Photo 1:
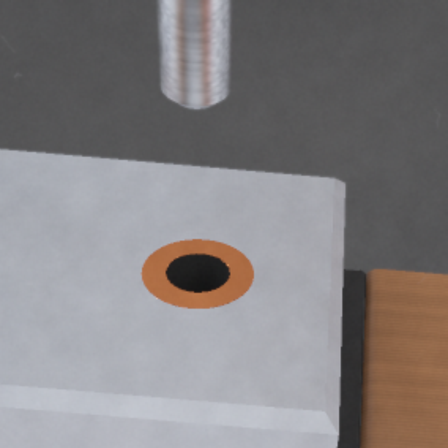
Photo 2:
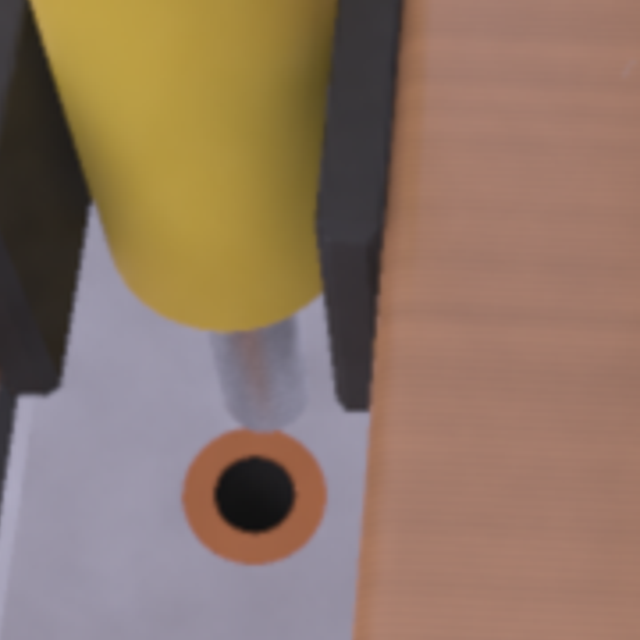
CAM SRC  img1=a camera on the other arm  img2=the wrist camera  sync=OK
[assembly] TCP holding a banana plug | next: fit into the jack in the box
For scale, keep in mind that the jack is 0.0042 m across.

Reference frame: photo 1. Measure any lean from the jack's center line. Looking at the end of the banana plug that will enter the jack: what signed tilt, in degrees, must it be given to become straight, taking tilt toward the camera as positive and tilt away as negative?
7°

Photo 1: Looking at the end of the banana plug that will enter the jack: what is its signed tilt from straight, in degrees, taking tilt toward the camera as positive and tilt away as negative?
-7°

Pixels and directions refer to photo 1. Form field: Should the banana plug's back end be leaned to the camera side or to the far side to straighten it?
The back end should be leaned 7° to the far side.
